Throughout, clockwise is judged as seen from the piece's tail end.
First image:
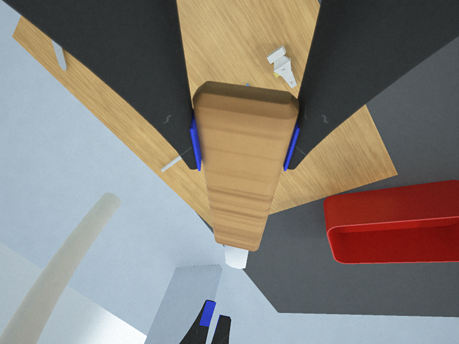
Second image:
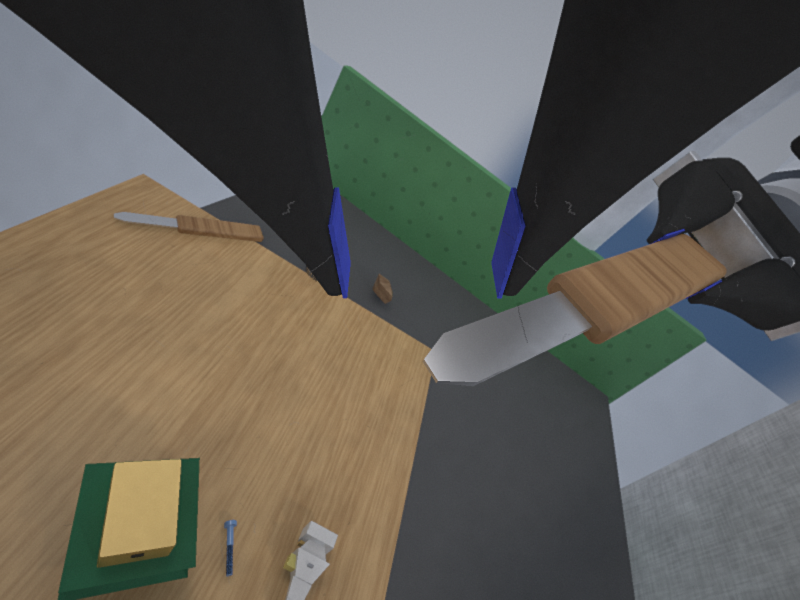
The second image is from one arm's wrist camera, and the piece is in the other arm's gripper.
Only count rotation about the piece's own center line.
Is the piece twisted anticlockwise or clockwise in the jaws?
clockwise

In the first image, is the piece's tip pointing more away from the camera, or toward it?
away
